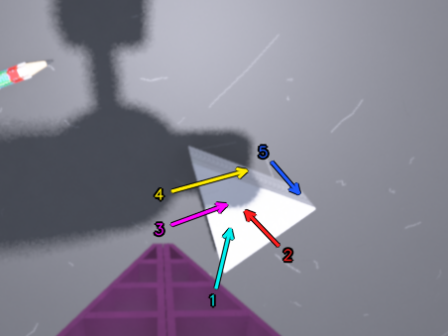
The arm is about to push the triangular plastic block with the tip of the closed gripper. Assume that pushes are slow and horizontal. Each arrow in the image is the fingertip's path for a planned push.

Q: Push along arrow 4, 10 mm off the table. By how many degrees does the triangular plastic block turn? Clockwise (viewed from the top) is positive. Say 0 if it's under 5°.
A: 55

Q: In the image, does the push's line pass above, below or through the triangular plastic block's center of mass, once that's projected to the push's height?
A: Above it

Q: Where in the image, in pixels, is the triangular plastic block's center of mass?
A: (239, 205)

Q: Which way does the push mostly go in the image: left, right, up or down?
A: right
